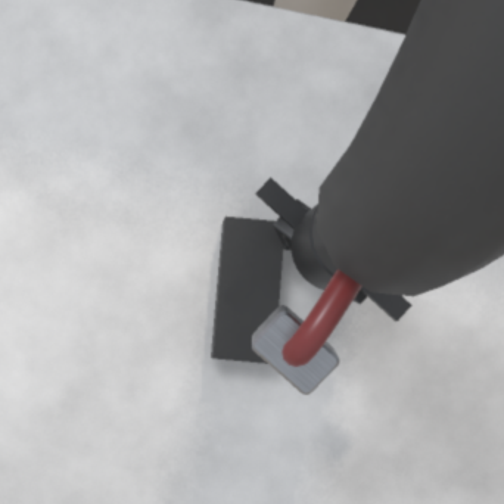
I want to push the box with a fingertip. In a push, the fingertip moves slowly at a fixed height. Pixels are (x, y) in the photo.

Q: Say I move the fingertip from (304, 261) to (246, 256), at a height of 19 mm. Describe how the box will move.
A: It slides, and turns counterclockwise by about 40° (seen from above).
